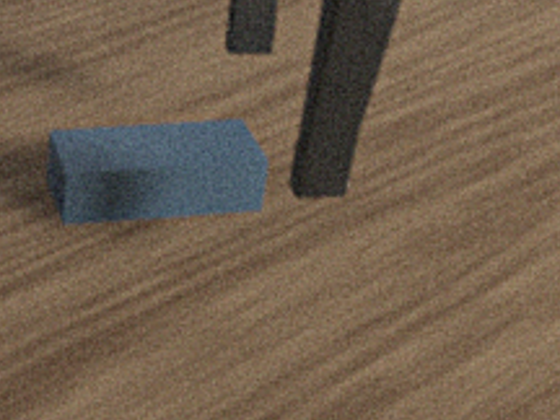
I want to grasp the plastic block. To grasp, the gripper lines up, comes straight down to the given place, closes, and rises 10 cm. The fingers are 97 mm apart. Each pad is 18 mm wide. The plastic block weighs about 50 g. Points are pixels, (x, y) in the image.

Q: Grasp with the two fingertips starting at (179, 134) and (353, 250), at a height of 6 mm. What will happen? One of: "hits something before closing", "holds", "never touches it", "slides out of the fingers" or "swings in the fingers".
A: slides out of the fingers
